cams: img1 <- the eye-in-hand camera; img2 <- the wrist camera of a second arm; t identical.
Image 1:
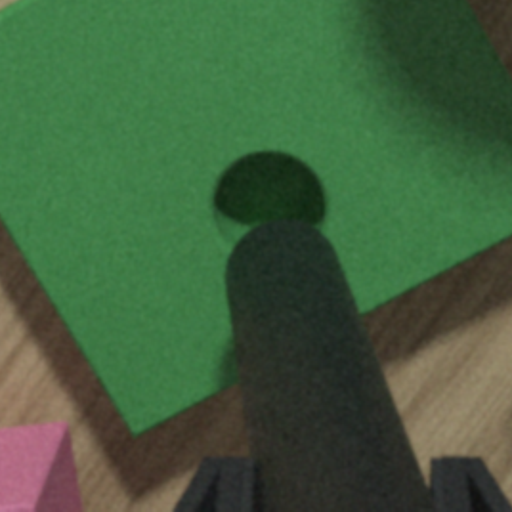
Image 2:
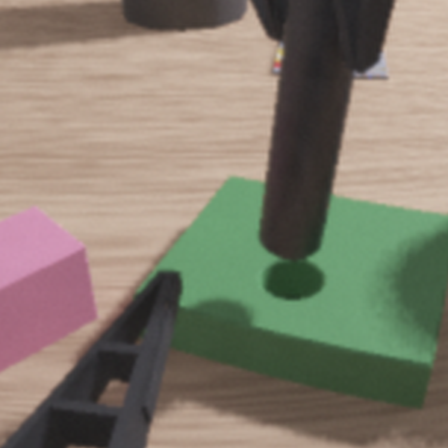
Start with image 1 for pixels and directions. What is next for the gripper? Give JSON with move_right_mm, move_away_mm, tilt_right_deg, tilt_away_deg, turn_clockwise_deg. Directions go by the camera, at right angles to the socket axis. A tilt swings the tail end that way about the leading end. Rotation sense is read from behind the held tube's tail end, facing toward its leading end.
{"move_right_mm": -2.7, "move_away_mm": -3.0, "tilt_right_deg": -7, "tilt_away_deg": 1, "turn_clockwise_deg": 0}
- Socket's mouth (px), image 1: (268, 209)
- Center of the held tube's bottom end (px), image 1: (282, 275)
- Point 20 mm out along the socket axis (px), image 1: (261, 264)
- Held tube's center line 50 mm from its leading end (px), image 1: (338, 485)
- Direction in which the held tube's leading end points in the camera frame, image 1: [-0.10, -0.12, 0.99]
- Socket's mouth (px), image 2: (291, 278)
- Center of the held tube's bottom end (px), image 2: (290, 237)
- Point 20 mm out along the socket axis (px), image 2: (294, 209)
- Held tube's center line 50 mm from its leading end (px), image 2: (323, 31)
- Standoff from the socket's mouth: 15.1 mm
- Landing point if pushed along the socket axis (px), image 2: (288, 288)
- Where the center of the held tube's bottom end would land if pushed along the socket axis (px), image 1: (286, 233)
